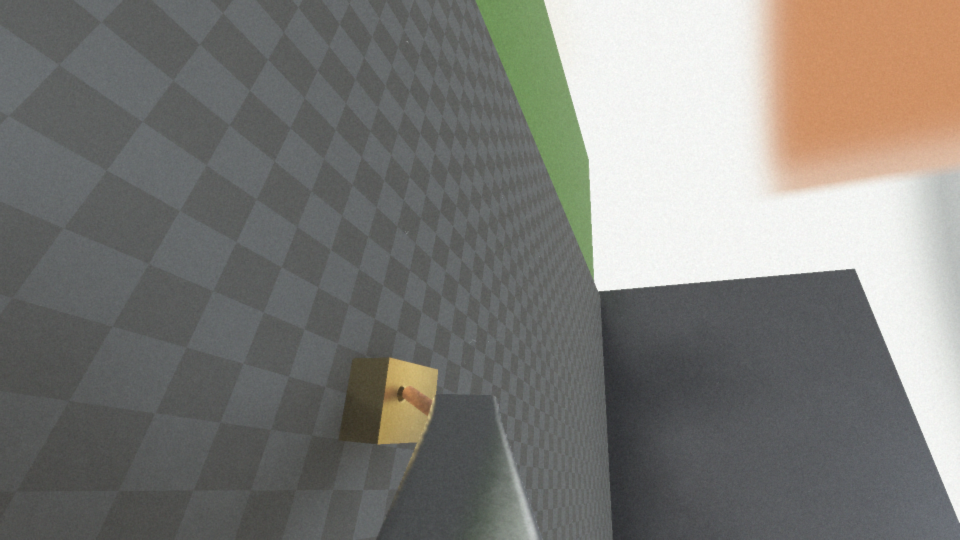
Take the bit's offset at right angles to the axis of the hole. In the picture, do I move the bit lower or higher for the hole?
Move it lower in the picture.
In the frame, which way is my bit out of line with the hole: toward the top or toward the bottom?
top
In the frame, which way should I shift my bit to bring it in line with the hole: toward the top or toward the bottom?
bottom
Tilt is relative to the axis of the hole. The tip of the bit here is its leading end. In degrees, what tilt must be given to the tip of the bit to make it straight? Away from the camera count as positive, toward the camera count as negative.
-23°
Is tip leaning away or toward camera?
away
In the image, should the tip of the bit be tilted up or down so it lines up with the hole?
down
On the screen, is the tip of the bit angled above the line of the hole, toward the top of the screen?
Yes
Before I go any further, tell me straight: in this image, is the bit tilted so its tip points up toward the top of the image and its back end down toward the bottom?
Yes
